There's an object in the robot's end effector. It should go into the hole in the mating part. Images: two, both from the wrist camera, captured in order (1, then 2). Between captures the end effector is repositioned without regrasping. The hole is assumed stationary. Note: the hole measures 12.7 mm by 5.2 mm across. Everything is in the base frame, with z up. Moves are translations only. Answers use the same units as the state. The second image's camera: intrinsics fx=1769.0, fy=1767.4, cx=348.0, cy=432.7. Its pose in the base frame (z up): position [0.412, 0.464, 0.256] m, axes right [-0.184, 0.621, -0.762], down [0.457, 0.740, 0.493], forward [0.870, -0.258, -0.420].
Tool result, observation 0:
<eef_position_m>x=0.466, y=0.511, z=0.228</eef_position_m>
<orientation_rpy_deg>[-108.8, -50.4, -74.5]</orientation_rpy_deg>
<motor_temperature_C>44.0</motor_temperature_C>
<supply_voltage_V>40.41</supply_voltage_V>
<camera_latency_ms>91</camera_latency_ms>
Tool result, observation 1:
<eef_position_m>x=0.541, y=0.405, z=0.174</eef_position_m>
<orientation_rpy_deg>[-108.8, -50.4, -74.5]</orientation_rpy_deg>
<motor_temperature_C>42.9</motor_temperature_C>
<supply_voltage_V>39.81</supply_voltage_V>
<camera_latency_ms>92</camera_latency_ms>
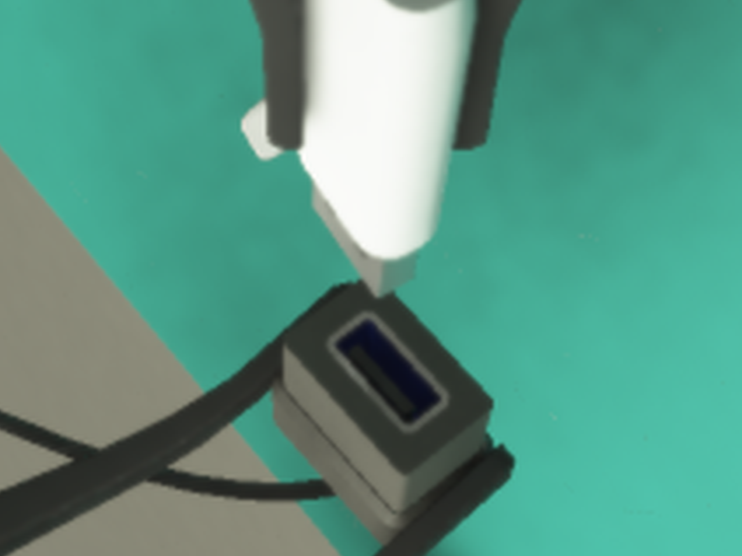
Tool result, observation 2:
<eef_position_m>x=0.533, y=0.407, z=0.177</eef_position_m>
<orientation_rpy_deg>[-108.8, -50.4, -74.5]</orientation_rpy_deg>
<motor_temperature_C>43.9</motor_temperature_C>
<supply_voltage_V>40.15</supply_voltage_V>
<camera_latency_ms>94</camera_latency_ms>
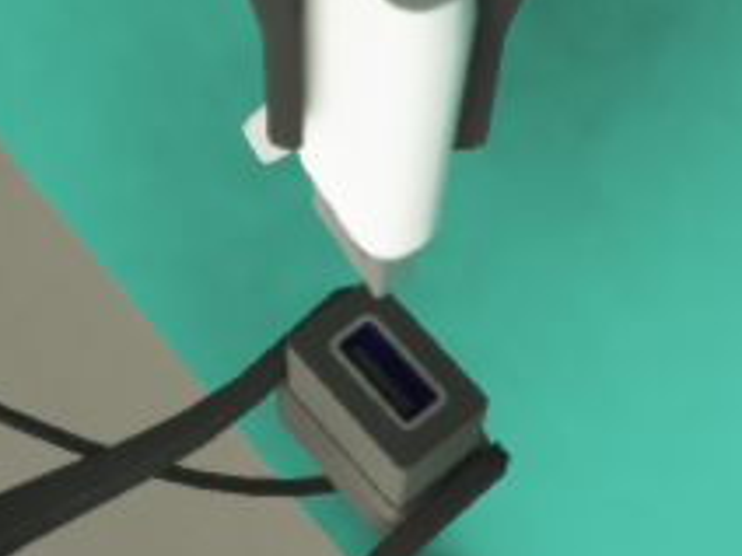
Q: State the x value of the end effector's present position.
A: 0.533

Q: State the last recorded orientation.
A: [-108.8, -50.4, -74.5]

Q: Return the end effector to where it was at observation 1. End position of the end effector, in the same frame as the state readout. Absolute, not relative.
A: x=0.541, y=0.405, z=0.174
